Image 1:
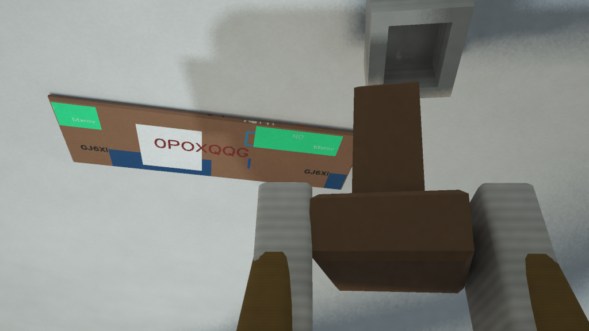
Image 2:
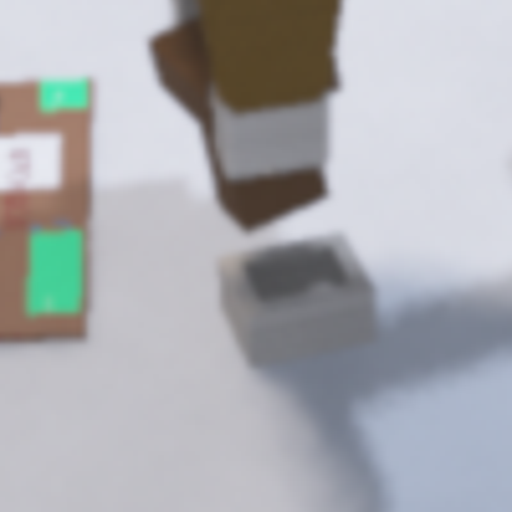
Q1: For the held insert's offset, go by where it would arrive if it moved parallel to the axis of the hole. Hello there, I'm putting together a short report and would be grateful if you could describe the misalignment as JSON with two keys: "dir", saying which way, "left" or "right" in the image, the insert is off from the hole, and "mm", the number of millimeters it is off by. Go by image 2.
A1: {"dir": "left", "mm": 3}
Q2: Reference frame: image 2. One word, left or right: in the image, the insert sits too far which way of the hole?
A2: left
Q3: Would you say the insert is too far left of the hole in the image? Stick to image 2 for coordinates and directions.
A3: Yes
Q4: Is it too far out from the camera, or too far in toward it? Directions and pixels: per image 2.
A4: Too far out from the camera, 5 mm.
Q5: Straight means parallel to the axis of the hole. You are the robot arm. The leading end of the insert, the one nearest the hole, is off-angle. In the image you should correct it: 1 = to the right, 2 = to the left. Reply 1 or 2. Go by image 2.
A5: 2
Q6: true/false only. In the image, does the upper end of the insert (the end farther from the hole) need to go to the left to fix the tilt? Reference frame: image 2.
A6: false
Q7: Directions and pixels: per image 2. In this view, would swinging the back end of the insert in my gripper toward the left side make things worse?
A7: Yes
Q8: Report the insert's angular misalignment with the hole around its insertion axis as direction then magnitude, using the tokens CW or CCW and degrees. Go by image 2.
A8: CCW 9
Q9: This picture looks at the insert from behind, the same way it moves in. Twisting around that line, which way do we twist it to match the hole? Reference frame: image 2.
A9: Clockwise.
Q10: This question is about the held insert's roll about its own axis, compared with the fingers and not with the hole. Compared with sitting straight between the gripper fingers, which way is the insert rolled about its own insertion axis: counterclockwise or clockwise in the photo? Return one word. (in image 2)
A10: counterclockwise
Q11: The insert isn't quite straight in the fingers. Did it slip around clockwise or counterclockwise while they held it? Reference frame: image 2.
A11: It slipped around counterclockwise, 13 degrees.
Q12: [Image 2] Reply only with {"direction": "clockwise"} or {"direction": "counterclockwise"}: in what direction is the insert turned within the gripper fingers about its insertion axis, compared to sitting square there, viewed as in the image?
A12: {"direction": "counterclockwise"}
